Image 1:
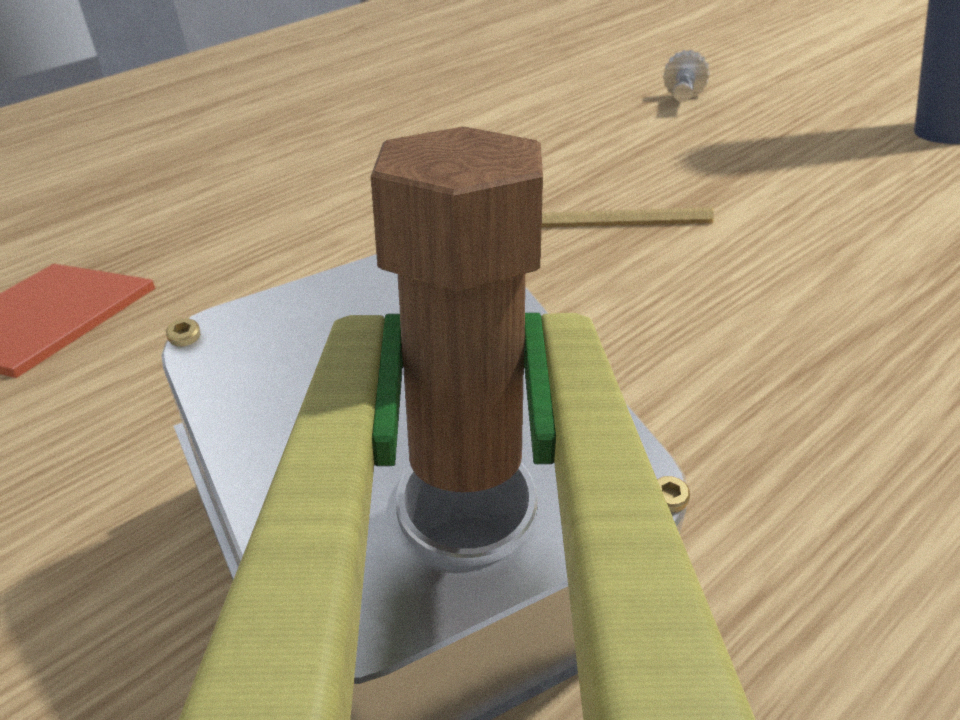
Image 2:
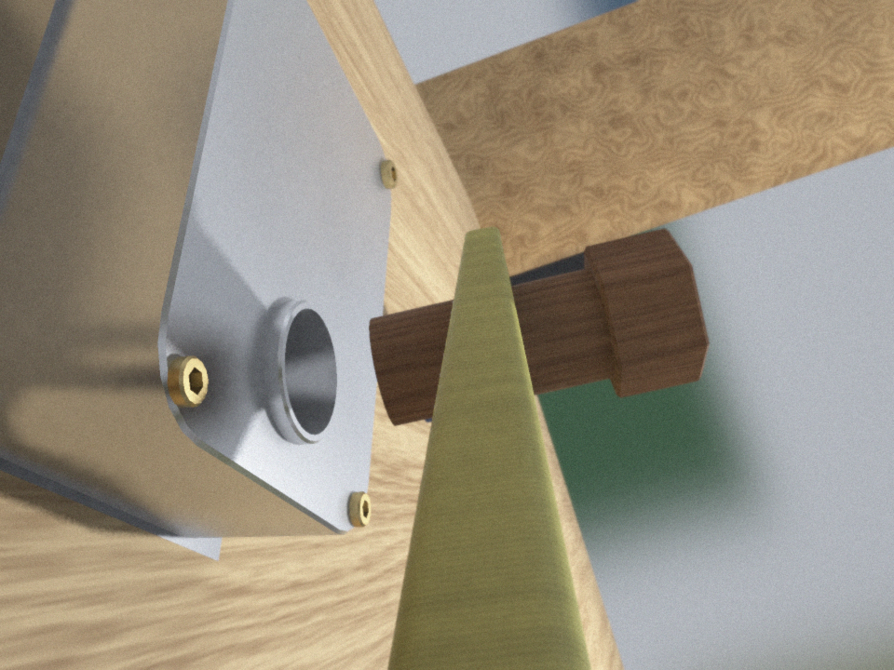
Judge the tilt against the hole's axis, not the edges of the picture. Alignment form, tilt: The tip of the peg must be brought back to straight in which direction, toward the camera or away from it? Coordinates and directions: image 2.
The tip must be brought back 10° away from the camera.
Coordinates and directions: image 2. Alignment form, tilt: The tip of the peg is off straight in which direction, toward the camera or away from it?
The tip is off straight by 10° toward the camera.
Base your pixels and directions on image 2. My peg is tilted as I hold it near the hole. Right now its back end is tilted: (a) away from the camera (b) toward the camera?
a
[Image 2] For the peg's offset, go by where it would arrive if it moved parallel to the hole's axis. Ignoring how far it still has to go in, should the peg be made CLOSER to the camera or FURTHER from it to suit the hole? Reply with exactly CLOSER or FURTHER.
FURTHER
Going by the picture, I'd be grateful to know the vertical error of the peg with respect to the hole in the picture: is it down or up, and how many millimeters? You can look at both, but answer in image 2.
Down, 0.9 mm
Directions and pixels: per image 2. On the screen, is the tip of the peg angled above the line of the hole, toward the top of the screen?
No
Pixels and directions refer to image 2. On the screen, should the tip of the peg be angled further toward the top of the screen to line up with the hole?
Yes
